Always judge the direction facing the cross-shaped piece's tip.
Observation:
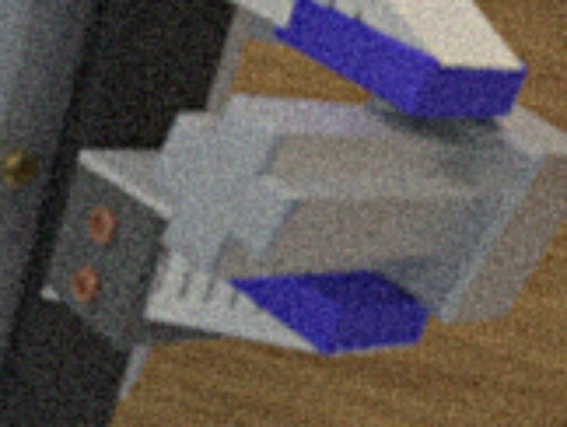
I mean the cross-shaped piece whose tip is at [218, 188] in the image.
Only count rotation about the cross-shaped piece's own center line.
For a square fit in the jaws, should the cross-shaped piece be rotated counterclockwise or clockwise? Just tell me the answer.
Counterclockwise
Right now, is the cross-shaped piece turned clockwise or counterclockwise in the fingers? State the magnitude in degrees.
Clockwise, 6 degrees
